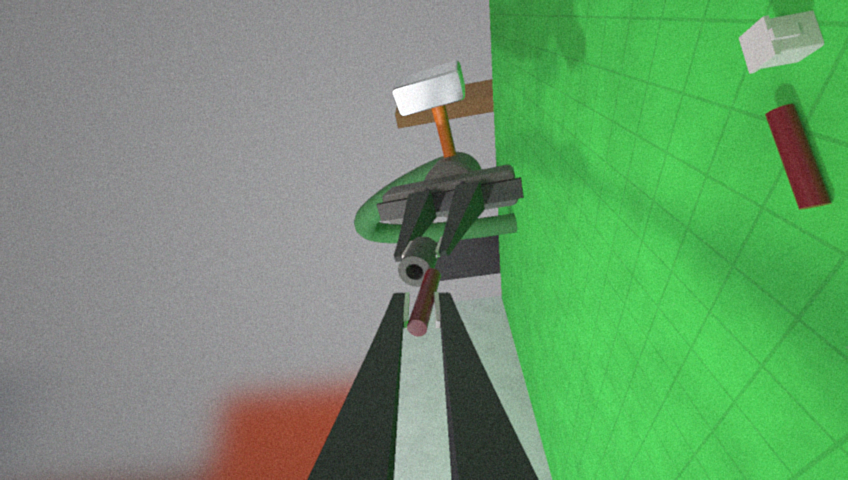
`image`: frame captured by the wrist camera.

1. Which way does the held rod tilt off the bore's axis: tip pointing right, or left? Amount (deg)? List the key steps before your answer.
Tip at (432, 275)
30 mm back along its center line: (422, 308)
If it were straight, that would be at (421, 307)
The difference has a component of 1.5 px right
At about 2.16 px/mm, that's 1.5 / 2.16 = 0.7 mm
Its back end leans asin(0.7 / 30) = 1° that way, so its tip points left
Answer: 1 deg left

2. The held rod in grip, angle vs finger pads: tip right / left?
Right

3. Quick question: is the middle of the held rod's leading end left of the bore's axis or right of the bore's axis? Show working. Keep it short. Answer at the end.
Tip at (432, 275), bore at (414, 272)
Gap along the axis ≈ 1.2 mm
Pushed straight in, it lands at (433, 274)
Its miss has a component of 18.1 px right
Scale that way ≈ 1.81 px/mm
Offset = 18.1 / 1.81 = 10.0 mm
Answer: Right
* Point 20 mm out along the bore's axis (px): (405, 291)
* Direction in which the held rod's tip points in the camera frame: [0.18, -0.41, 0.89]
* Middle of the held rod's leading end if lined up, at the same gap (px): (414, 273)
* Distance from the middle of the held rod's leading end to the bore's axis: 10.6 mm
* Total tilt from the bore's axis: 1 deg
